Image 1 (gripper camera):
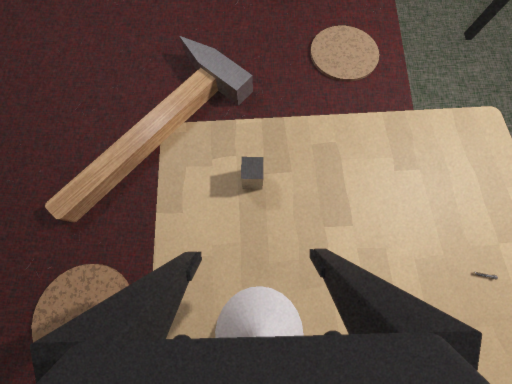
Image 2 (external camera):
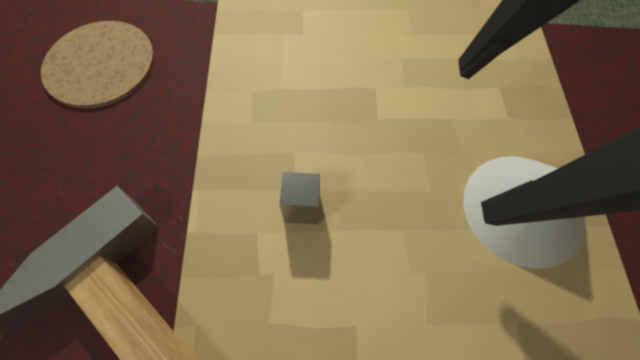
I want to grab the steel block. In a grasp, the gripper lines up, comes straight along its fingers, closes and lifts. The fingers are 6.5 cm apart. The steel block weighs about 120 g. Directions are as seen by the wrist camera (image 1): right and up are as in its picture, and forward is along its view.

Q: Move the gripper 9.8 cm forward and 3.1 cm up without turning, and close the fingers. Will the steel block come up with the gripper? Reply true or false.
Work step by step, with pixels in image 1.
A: Open fingertips: [224, 199] and [288, 197]
Their height above the table: 0.7 cm
Way in: clear.
Between the pads: nothing. They close 1.0 cm to the side of it.
Answer: false
